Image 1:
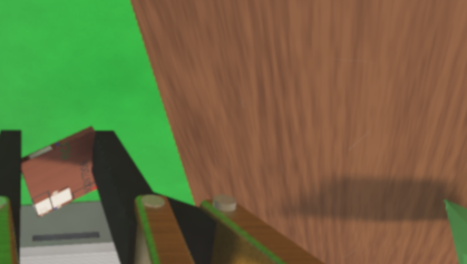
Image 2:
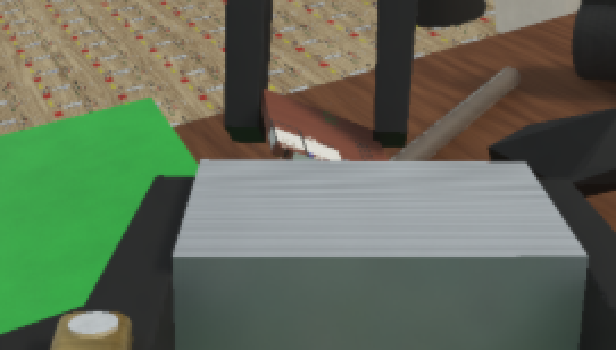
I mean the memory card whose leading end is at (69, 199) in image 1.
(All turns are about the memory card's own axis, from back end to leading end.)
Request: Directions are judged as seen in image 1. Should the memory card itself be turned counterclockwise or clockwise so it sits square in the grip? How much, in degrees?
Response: clockwise, 23°
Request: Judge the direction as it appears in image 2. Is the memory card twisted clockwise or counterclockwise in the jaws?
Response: clockwise
